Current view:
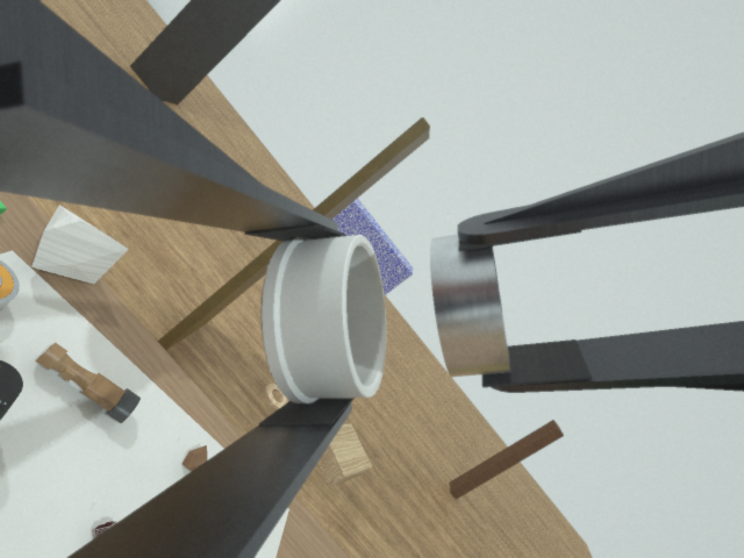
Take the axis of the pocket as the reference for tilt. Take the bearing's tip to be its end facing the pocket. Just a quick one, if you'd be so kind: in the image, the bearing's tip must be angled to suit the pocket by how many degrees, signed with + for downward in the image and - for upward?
-4°
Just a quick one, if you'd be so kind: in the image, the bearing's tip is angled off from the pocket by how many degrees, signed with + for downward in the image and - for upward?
+4°
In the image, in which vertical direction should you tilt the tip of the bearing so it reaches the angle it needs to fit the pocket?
Up
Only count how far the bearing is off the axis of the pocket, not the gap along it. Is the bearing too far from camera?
Yes
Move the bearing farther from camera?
No
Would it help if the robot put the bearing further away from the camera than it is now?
No
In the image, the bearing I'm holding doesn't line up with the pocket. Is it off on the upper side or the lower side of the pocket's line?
upper
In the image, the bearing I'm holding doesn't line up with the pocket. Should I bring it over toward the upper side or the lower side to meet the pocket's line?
lower
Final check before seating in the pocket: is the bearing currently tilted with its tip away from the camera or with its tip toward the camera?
It is tilted with its tip 2° away from the camera.
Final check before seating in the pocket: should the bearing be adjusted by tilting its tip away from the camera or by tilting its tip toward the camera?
It should be adjusted by tilting its tip 2° toward the camera.
